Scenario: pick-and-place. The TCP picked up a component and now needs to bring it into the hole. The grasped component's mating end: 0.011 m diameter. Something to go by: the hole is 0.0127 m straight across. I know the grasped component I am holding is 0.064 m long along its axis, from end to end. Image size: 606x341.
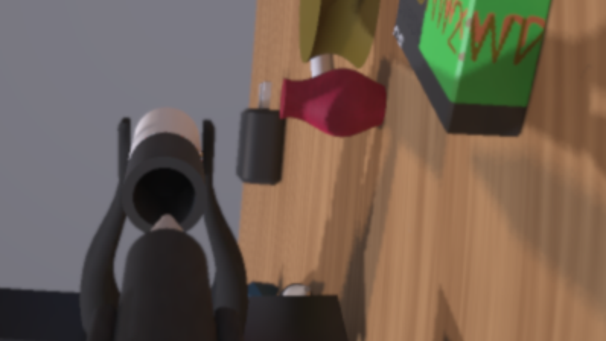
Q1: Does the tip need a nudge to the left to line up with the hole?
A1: yes
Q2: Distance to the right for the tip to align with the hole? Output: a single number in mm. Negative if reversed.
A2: -0.7
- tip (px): [167, 220]
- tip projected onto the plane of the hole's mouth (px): [167, 198]
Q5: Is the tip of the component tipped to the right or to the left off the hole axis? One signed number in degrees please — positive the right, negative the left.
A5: 0
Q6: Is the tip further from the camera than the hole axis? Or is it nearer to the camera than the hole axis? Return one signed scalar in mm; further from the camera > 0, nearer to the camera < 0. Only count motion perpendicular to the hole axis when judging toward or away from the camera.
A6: 0.0
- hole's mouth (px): [164, 197]
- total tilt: 0 degrees
